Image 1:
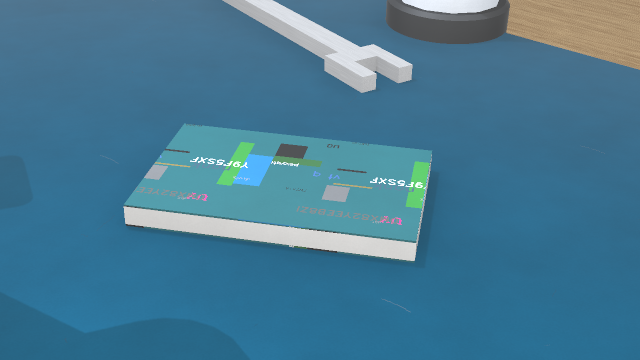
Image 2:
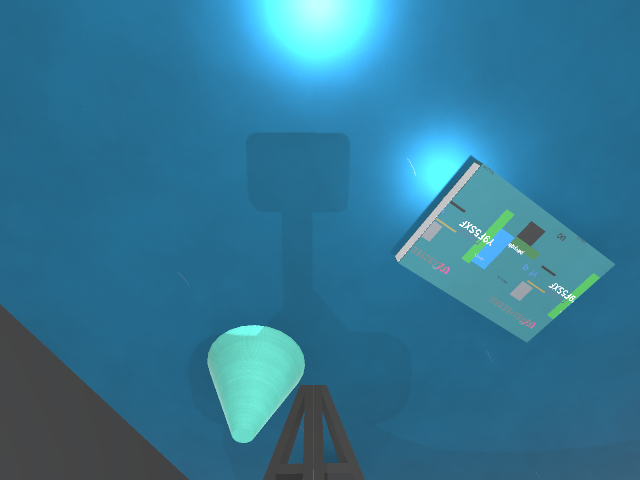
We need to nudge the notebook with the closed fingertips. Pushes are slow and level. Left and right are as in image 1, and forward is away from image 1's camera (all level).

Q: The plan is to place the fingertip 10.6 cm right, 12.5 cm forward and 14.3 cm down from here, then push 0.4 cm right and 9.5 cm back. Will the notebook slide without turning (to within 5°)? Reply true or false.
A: false
